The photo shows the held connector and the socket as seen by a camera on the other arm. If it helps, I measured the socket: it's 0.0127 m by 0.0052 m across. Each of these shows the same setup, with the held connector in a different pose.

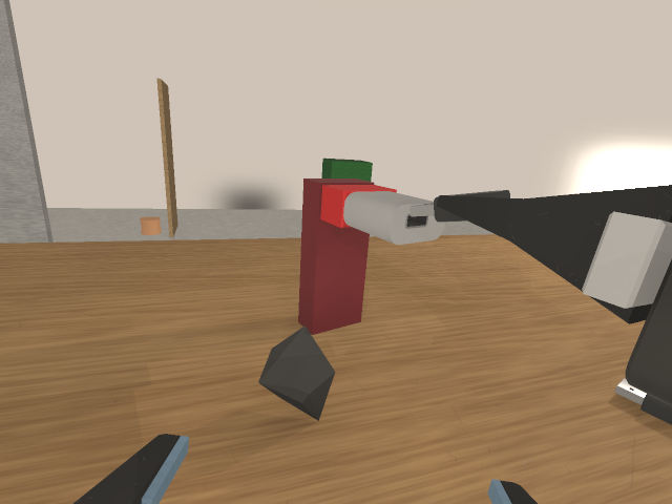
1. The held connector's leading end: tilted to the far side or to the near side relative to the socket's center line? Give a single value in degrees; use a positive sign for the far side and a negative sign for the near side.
-6.5
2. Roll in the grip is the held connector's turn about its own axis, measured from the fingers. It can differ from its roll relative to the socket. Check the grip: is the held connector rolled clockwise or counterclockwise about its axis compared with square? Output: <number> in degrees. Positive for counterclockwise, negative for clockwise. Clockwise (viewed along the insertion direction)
12.1
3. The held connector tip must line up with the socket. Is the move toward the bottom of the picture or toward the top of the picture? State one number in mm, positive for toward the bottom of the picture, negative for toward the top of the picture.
4.6
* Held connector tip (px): (418, 210)
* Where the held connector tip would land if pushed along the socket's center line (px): (405, 206)

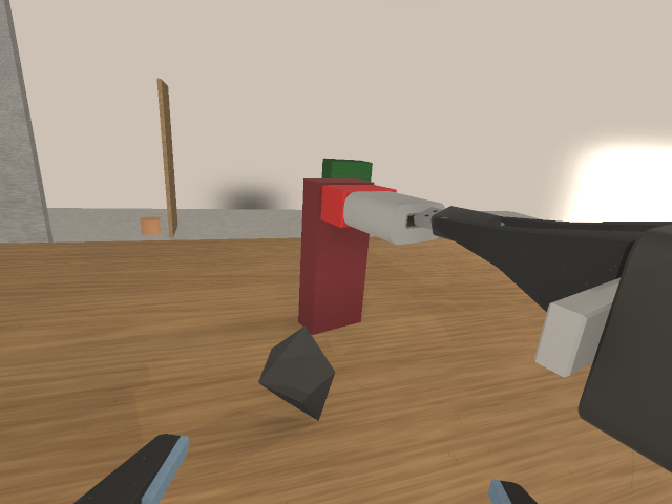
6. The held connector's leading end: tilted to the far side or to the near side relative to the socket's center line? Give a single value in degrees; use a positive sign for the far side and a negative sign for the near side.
1.6
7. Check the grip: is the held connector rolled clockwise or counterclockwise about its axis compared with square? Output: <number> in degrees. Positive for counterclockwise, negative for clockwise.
19.7
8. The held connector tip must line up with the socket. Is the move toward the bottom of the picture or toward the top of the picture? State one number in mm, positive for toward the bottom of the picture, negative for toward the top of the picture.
2.8
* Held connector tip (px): (423, 215)
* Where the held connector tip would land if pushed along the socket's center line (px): (422, 215)

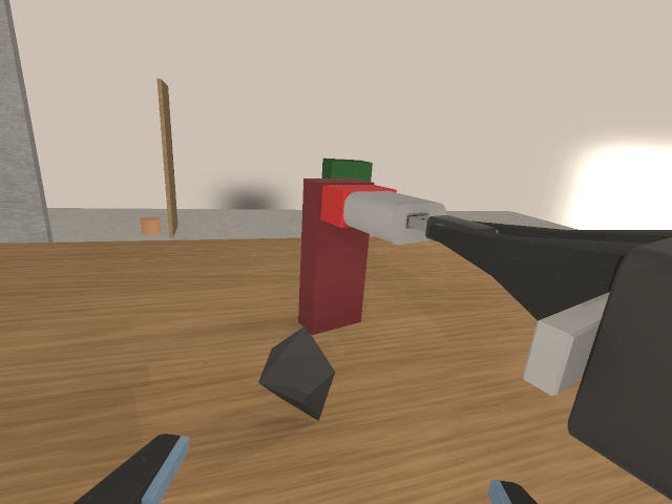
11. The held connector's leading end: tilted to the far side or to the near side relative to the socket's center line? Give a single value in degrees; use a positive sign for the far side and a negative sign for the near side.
0.0
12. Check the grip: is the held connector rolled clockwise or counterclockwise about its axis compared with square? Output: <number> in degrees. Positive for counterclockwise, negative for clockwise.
0.0
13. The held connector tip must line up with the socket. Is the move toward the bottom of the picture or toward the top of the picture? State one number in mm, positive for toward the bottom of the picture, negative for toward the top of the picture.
0.0
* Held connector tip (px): (417, 220)
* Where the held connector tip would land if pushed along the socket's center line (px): (417, 220)

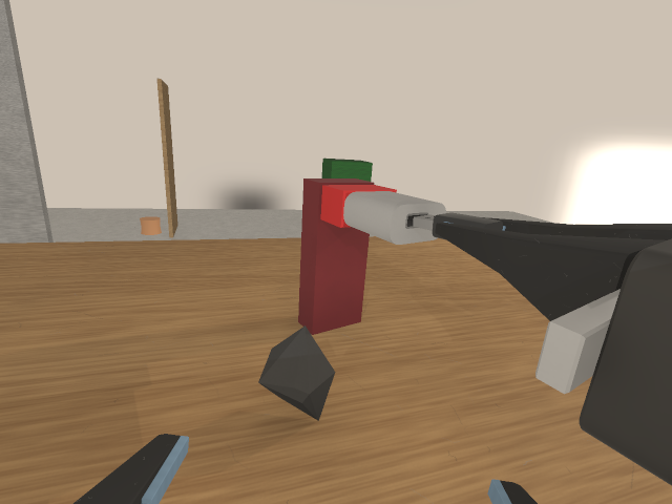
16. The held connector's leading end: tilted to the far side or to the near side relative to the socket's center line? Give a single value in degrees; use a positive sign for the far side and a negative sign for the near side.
-2.6
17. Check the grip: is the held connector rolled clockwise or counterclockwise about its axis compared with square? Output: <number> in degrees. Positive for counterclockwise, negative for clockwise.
0.3
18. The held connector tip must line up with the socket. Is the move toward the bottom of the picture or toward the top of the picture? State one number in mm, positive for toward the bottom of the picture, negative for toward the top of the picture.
0.6
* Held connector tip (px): (421, 220)
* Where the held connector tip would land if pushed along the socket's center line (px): (420, 220)

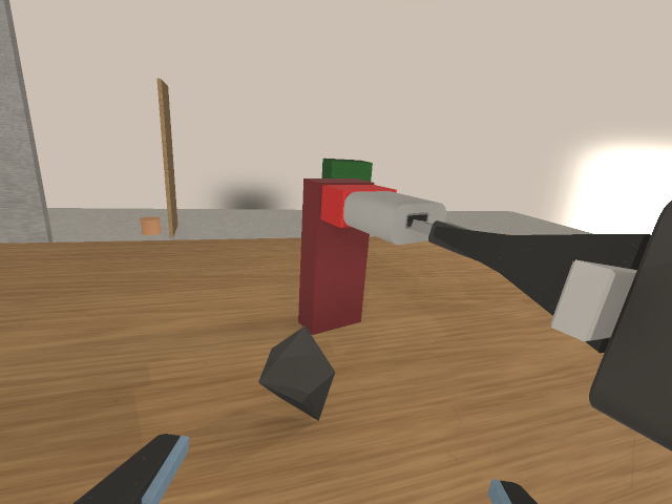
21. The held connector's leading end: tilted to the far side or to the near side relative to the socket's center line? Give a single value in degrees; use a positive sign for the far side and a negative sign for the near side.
-1.2
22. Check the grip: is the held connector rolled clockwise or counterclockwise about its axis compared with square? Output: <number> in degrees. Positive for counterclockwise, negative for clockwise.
0.0
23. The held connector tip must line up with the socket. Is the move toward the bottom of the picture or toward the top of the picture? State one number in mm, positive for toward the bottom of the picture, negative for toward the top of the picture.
-1.8
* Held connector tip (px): (420, 225)
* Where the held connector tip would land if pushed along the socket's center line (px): (416, 224)

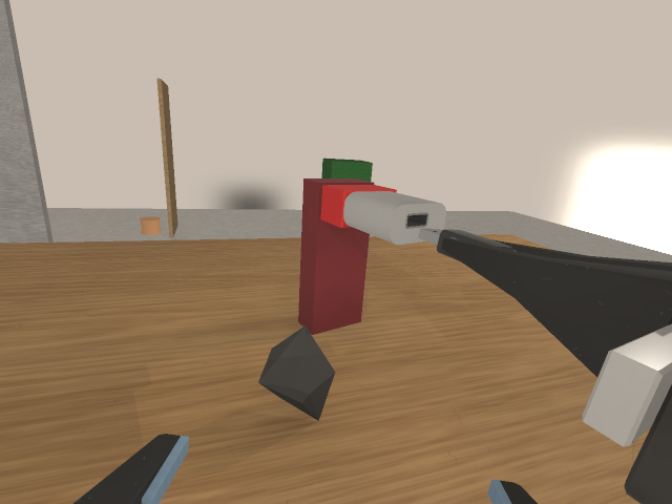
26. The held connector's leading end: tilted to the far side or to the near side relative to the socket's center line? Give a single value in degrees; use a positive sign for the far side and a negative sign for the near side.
1.3
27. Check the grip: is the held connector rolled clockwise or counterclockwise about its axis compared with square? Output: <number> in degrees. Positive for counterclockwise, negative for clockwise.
0.0
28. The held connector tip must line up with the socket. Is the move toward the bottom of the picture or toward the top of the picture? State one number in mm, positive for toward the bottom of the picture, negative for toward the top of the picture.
-4.0
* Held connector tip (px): (428, 233)
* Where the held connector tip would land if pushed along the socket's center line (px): (410, 227)

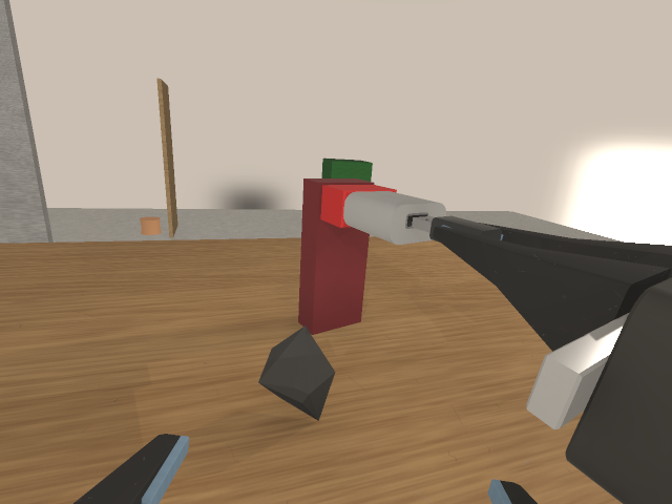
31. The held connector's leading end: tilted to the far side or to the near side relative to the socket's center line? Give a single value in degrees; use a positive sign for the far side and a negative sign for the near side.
0.0
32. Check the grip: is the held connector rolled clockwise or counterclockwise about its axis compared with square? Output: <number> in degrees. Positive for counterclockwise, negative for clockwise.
0.0
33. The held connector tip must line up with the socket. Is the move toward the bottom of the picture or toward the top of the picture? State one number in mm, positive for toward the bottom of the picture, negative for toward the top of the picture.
0.1
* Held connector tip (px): (421, 221)
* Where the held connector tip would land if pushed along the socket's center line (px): (417, 220)

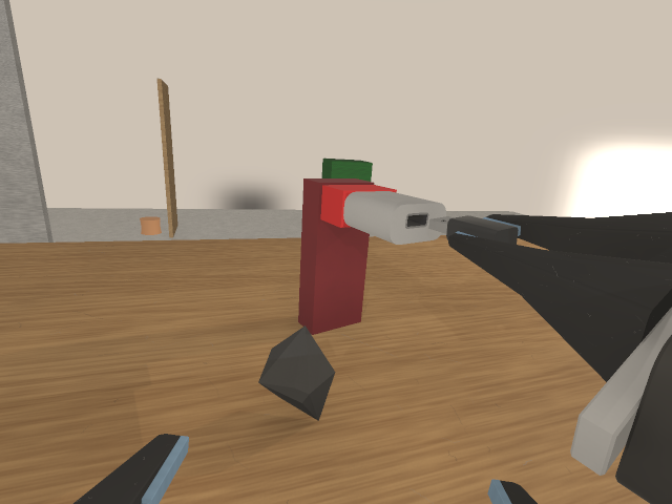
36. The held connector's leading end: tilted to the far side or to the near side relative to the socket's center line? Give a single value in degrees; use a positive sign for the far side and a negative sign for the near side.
4.1
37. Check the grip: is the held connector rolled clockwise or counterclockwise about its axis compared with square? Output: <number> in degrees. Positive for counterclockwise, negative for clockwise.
-10.9
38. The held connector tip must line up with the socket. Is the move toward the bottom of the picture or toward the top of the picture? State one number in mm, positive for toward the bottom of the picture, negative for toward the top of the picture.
2.0
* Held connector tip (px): (438, 222)
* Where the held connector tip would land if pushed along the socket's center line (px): (429, 219)
